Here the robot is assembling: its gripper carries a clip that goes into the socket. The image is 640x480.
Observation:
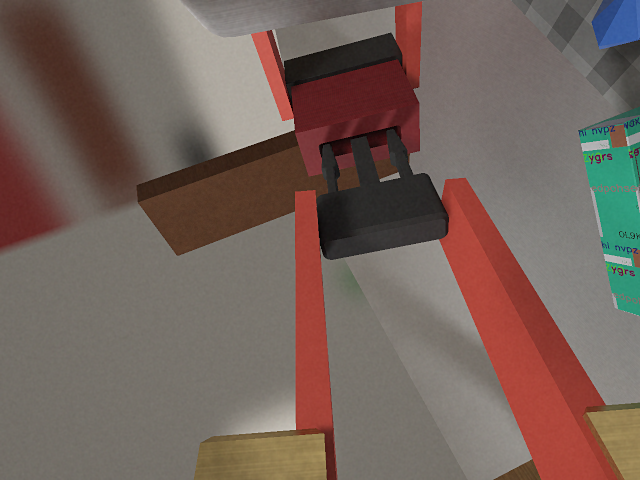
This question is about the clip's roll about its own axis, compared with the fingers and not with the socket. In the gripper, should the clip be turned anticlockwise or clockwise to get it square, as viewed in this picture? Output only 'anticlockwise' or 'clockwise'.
clockwise
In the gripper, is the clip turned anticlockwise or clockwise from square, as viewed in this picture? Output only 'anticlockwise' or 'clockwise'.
anticlockwise
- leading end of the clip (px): (359, 144)
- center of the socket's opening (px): (360, 142)
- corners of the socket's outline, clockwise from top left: (317, 144), (400, 124), (401, 141), (321, 159)
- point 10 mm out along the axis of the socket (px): (365, 163)
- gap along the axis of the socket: 1 mm
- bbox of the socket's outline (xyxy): [317, 124, 401, 159]
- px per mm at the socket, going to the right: 3.3
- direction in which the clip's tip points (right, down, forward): [-0.05, -0.68, 0.73]
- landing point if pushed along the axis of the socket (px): (358, 142)
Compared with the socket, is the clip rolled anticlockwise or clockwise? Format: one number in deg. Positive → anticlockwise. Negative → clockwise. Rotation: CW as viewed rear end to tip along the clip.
0
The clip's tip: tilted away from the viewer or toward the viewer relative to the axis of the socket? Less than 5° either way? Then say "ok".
away
